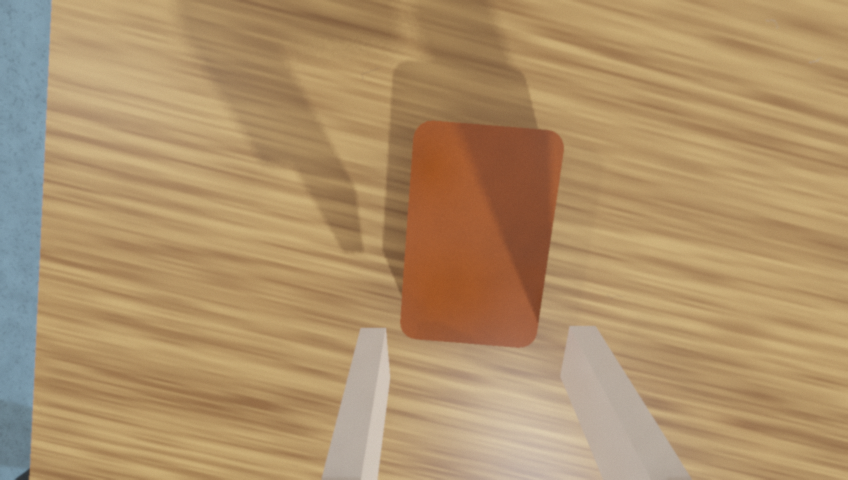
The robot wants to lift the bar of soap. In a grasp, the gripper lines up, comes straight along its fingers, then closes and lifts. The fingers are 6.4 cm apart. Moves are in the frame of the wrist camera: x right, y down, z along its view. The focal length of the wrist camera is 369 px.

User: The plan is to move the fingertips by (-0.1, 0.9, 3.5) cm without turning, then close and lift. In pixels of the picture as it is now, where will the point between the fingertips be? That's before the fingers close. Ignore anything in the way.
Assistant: (462, 347)

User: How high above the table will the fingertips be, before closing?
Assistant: 0.8 cm

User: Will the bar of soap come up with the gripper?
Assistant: No
